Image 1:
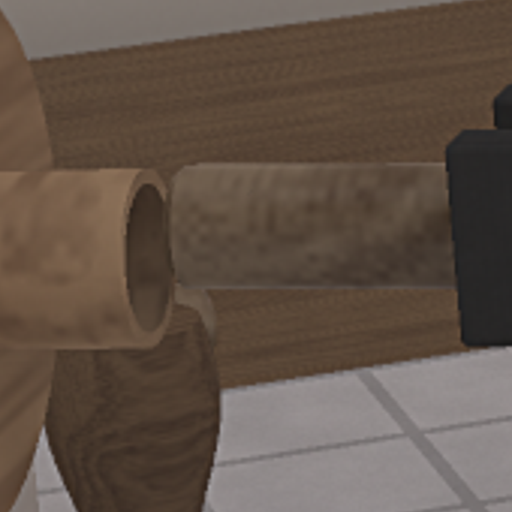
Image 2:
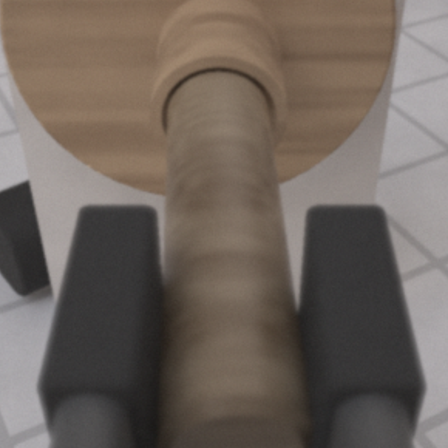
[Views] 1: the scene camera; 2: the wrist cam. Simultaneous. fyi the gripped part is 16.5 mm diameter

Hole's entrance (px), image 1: [149, 257]
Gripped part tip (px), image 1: [177, 227]
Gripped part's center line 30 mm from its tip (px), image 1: [395, 226]
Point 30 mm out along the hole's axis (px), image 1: [364, 253]
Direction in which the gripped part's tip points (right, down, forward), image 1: [-0.97, 0.04, 0.24]
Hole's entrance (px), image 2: [218, 118]
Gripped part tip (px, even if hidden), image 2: [217, 111]
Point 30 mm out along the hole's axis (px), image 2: [219, 231]
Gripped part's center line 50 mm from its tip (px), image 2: [231, 347]
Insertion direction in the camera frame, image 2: [-0.02, -0.65, 0.76]
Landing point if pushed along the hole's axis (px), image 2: [217, 97]
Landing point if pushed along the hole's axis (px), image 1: [145, 227]
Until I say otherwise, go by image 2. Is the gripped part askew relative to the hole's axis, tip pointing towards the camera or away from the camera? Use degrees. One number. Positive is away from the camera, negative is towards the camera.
-1
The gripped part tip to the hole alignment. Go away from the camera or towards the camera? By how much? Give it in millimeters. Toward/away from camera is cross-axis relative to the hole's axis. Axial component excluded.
Away, 4.1 mm
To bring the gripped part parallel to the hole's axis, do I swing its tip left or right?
Right
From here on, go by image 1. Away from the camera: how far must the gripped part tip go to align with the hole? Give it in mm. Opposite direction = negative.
1.2
